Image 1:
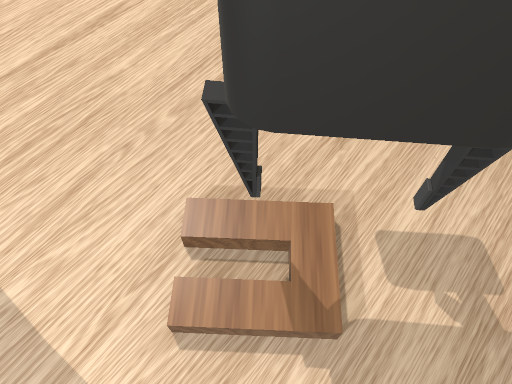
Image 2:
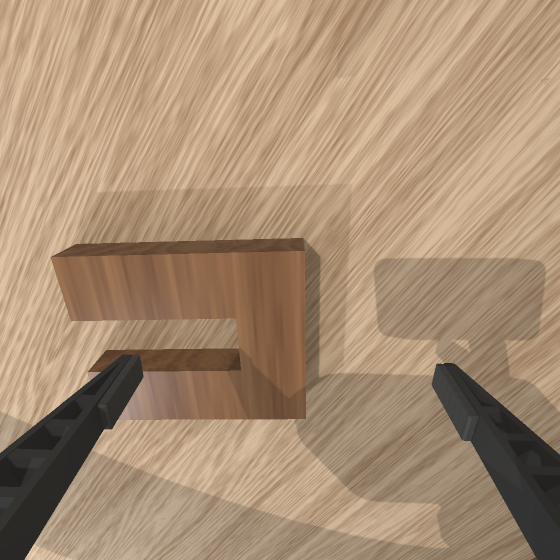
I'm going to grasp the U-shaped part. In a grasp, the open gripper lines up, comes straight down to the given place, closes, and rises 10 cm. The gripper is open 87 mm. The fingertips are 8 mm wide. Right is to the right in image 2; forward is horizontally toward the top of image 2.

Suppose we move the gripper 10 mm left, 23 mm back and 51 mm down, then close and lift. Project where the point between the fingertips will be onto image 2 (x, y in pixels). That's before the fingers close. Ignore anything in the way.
(266, 340)

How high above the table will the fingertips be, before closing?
11 mm

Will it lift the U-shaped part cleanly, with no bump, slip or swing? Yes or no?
Yes

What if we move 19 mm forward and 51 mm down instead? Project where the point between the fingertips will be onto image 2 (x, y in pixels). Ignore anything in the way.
(288, 253)

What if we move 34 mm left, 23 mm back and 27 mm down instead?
(202, 371)

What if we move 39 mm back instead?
(285, 461)

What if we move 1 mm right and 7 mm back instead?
(290, 387)
